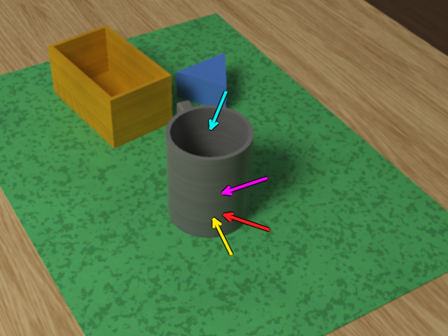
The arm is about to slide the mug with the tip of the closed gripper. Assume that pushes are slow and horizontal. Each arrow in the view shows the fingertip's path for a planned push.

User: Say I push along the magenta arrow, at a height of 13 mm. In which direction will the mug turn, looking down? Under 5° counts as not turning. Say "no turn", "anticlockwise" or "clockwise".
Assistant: clockwise
